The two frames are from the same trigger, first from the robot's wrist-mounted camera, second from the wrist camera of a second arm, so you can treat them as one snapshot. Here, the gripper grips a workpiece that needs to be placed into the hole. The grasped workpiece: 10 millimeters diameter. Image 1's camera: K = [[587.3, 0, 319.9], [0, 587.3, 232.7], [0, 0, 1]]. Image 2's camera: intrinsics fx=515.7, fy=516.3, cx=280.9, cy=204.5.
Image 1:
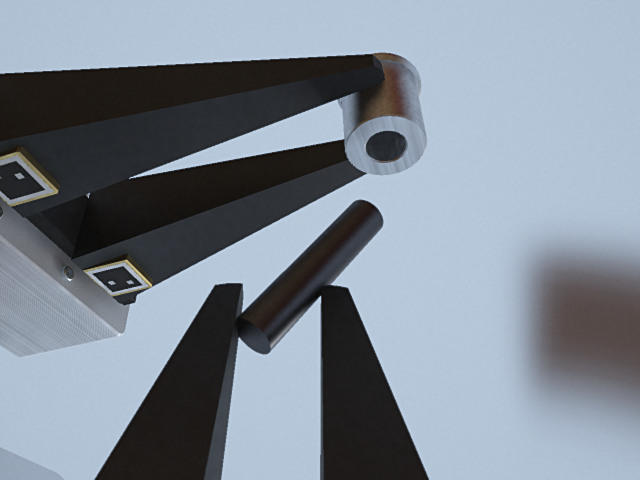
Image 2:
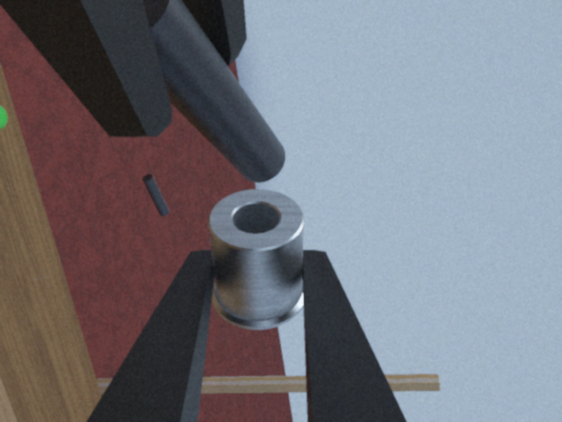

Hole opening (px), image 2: (256, 216)
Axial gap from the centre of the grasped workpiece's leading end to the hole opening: 21.2 mm
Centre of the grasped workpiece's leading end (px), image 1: (366, 216)
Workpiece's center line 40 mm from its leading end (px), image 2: (160, 37)
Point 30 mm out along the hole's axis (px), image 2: (251, 101)
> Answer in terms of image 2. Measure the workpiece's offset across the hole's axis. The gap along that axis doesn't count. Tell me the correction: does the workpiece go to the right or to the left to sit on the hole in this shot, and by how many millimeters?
To the left, 1.6 millimeters
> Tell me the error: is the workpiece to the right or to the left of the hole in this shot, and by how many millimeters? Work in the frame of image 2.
To the right, 1.6 millimeters
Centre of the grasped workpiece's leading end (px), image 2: (261, 159)
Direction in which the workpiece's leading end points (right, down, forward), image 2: [0.29, 0.31, 0.90]
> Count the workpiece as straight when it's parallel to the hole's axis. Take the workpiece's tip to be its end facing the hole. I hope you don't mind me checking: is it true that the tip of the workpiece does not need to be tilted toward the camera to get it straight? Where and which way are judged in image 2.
No
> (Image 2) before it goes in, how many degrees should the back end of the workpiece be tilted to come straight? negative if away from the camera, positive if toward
-32°
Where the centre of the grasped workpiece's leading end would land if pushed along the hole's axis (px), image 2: (263, 238)
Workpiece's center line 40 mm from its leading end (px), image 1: (271, 316)
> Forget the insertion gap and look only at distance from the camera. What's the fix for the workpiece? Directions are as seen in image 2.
Move it away from the camera.
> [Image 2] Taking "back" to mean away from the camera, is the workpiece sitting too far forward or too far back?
too far forward
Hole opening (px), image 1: (386, 147)
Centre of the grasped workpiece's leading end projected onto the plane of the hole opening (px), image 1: (361, 158)
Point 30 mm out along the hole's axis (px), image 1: (397, 231)
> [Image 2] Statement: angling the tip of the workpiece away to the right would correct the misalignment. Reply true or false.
false
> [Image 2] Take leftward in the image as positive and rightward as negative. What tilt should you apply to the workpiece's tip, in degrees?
19°
